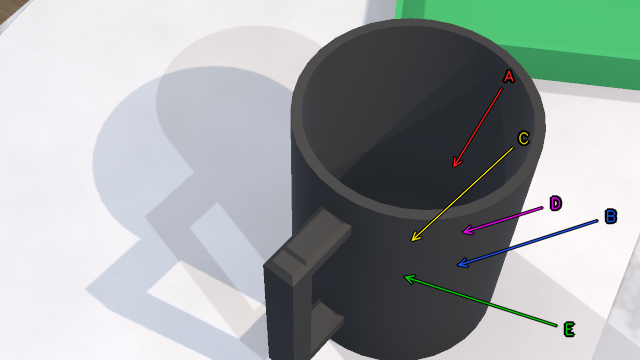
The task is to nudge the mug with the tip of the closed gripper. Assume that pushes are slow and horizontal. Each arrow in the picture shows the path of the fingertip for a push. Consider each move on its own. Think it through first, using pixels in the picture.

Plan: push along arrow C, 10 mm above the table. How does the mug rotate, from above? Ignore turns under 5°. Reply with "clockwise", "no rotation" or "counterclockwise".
Center of mass: (392, 220)
Path: (512, 147) to (412, 240)
The line of the push goes through the center of mass.
That leaves almost no lever to turn it.
Answer: no rotation

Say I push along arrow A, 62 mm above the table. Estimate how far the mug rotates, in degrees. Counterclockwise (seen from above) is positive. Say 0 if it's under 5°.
Center of mass: (392, 220)
Path: (501, 88) to (454, 166)
Looking along the push, its line passes 12 mm left of the center of mass.
Pushing on the left turns it clockwise.
Answer: -12

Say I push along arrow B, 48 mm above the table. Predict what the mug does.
Center of mass: (392, 220)
Path: (596, 220) to (458, 265)
Looking along the push, its line passes 27 mm left of the center of mass.
Pushing on the left turns it clockwise.
Answer: It slides, and turns clockwise by about 15° (seen from above).
